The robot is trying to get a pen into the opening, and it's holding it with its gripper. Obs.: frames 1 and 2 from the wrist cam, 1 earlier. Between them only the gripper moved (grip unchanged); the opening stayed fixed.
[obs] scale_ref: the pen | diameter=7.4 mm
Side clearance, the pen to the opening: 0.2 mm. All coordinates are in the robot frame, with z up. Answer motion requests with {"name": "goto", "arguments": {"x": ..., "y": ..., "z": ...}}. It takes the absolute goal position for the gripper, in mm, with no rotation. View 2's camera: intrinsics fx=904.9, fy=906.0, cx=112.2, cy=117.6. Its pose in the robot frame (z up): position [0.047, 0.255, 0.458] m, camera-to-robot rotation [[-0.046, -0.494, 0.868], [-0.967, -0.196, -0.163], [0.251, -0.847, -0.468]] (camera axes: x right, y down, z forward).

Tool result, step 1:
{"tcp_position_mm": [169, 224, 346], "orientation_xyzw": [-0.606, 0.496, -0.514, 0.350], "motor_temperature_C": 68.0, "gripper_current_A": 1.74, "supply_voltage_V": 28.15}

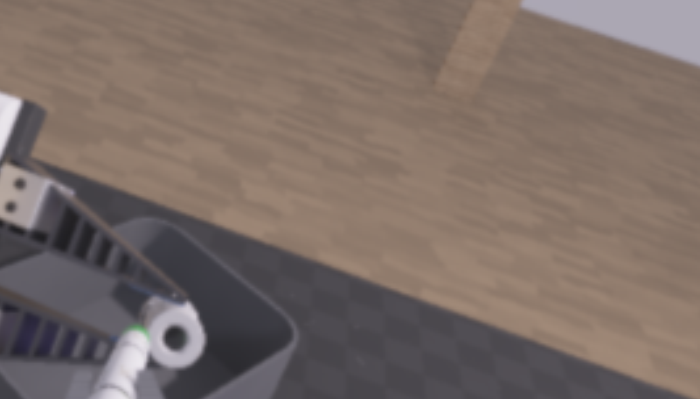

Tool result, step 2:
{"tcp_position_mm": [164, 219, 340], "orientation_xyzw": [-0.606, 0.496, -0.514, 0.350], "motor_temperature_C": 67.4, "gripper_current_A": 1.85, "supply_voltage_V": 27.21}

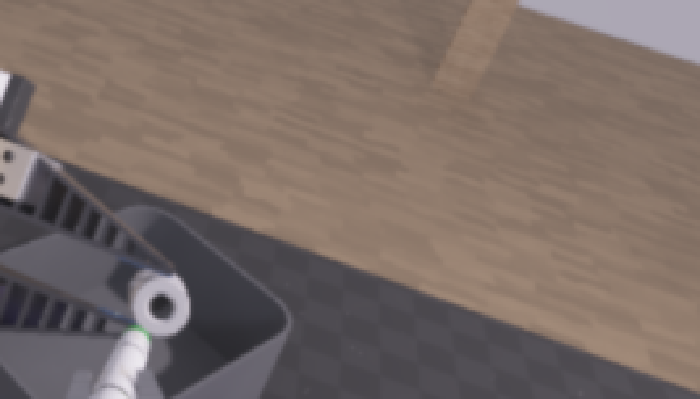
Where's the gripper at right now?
[164, 219, 340]
